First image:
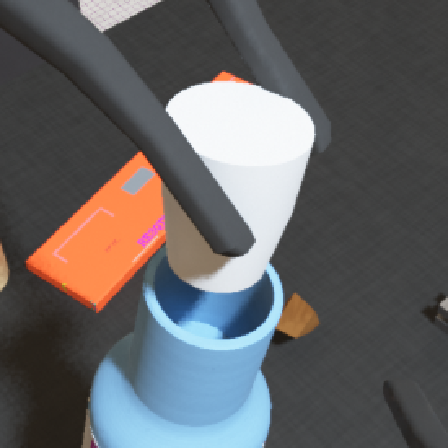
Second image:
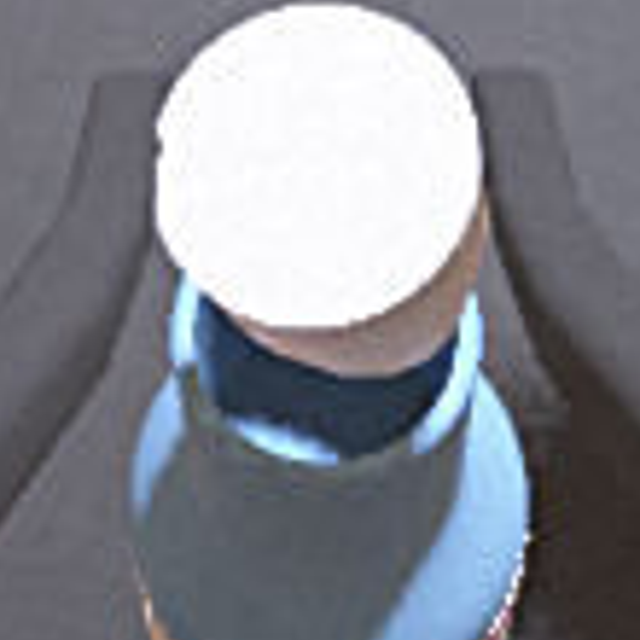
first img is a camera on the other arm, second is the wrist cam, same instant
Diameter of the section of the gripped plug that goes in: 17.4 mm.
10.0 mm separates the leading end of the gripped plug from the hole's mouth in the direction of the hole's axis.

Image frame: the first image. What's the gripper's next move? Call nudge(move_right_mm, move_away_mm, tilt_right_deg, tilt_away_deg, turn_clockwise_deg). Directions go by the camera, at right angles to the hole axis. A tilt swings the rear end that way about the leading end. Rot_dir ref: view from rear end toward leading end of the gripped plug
nudge(0.9, 2.7, 4, -11, 0)
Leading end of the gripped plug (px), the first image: (216, 258)
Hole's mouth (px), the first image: (214, 287)
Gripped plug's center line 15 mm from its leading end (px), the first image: (231, 170)
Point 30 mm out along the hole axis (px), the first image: (255, 147)
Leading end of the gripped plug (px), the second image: (368, 270)
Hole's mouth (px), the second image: (325, 329)
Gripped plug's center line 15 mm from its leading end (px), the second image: (333, 200)
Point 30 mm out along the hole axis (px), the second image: (324, 129)
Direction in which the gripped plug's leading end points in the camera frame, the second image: [0.17, 0.48, 0.86]
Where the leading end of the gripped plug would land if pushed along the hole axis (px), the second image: (366, 329)
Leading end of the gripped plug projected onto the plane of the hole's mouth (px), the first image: (204, 300)
